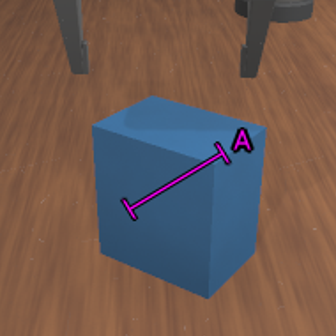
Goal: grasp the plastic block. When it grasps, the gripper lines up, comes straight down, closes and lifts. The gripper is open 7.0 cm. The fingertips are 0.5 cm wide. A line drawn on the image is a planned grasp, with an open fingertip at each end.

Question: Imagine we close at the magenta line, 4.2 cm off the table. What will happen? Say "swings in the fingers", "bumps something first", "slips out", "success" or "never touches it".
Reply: success
